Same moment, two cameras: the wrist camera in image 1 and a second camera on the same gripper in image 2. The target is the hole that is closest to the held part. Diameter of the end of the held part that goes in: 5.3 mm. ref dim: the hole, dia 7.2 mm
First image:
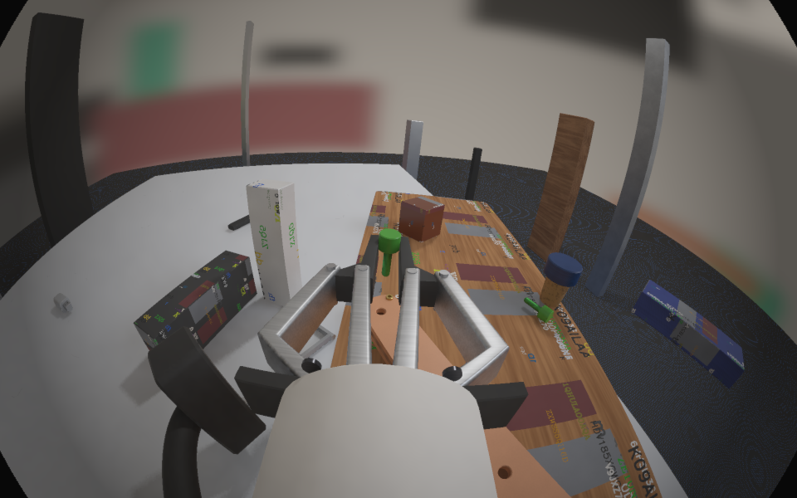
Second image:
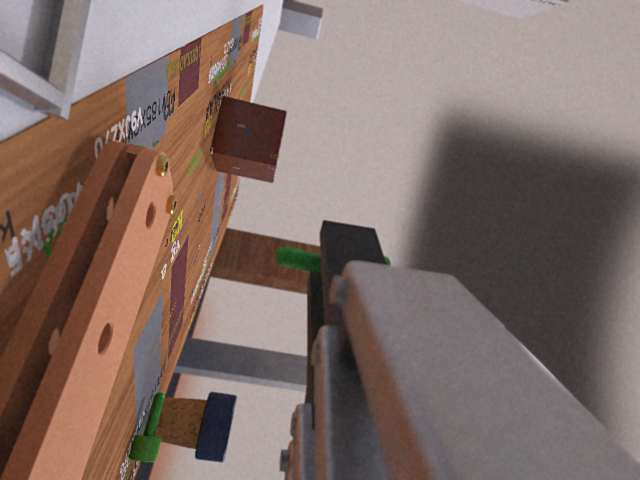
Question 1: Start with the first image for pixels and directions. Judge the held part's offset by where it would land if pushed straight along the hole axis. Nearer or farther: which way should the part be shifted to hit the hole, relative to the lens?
Farther

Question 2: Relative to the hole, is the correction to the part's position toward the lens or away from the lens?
Away from the lens

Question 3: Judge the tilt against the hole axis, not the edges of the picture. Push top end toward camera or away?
away

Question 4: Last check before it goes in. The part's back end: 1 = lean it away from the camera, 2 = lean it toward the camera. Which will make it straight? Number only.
1

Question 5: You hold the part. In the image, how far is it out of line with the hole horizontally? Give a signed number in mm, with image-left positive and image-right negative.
-1 mm

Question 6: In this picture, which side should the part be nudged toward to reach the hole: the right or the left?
It should be nudged toward the left.
